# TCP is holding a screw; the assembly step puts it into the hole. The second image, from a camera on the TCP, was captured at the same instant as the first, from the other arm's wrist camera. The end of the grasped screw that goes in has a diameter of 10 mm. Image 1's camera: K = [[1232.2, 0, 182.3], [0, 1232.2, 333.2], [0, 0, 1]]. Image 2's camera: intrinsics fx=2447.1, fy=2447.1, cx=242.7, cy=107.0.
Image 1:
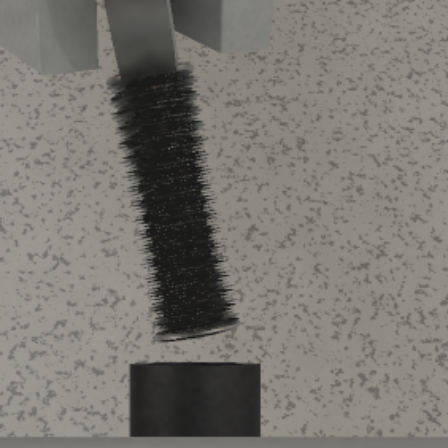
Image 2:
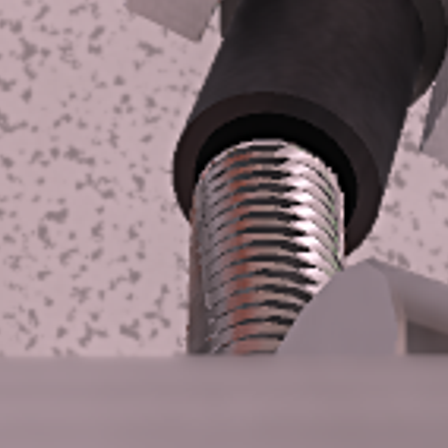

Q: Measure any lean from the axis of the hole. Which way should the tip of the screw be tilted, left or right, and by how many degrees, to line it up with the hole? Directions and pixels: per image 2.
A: Right, 10.9 degrees
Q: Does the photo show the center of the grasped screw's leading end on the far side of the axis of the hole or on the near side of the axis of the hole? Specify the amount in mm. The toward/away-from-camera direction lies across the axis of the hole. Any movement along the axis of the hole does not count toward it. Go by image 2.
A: Near side, 1 mm
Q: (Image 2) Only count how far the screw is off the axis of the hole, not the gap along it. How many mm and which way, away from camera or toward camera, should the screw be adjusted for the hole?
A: 1 mm away from the camera.
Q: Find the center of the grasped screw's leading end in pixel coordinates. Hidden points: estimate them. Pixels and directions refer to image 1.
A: (197, 333)
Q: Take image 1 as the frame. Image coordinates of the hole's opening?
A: (194, 364)
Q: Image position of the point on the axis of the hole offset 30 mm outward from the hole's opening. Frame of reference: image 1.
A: (194, 89)
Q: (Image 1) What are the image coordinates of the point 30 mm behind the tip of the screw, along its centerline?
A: (146, 57)
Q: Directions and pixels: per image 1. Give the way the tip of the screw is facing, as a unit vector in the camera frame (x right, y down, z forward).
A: [0.18, 0.98, 0.08]
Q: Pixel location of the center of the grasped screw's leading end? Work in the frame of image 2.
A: (267, 200)
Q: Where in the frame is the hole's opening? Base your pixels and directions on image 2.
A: (275, 184)
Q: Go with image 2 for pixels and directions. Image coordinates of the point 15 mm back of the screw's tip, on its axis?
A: (268, 334)
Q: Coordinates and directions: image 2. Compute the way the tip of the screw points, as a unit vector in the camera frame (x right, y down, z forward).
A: [0.00, -0.51, 0.86]
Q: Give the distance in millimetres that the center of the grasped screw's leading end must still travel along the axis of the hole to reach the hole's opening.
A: 3 mm
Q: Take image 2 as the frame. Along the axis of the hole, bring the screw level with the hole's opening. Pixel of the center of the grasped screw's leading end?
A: (276, 173)
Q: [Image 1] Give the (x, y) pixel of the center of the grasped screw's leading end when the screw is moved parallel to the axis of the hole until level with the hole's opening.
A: (197, 364)
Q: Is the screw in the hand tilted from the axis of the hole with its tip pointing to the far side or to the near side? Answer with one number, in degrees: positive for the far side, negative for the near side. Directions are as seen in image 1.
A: 4.5
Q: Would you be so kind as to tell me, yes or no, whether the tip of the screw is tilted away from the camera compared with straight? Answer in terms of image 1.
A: Yes
